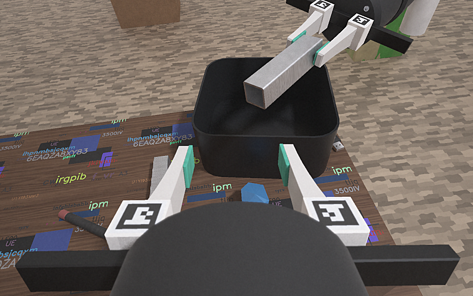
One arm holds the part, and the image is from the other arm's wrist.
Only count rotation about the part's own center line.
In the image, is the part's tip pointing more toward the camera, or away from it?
toward
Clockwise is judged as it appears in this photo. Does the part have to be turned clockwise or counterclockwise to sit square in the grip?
clockwise
